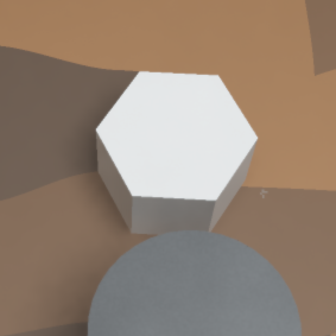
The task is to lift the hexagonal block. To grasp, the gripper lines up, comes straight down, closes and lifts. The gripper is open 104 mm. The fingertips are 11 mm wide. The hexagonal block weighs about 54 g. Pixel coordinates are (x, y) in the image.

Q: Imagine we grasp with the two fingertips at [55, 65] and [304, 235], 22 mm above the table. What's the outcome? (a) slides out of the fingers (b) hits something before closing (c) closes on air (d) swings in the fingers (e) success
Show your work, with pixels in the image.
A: Way in: clear.
The fingers overlap it by 10 mm from their tips.
Width at the pads: 46 mm
Once gripped, the pads press on it about 5° from head-on.
Weight: about 54 g
Center of mass: [173, 155], 1 mm horizontally from the middle of where it's gripped
The pads can hold that.
Answer: e
